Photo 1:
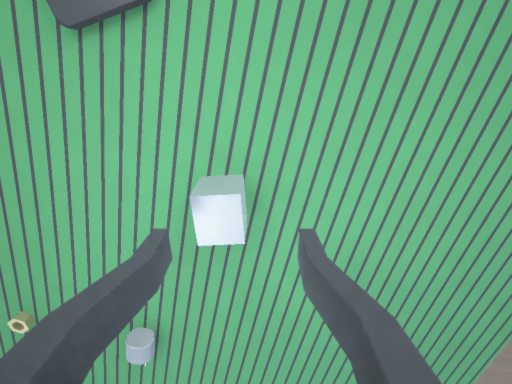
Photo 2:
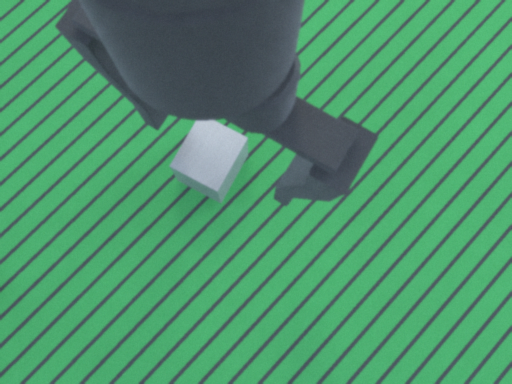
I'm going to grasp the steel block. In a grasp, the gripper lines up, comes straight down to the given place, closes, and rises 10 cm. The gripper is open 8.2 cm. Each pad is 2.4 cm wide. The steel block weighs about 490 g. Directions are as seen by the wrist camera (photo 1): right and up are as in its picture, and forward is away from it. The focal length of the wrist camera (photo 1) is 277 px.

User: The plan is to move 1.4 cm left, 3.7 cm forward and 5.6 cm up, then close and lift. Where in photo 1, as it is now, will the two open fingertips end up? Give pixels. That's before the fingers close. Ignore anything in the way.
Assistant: (167, 163) and (273, 163)

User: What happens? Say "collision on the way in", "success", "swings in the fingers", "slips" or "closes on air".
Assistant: closes on air
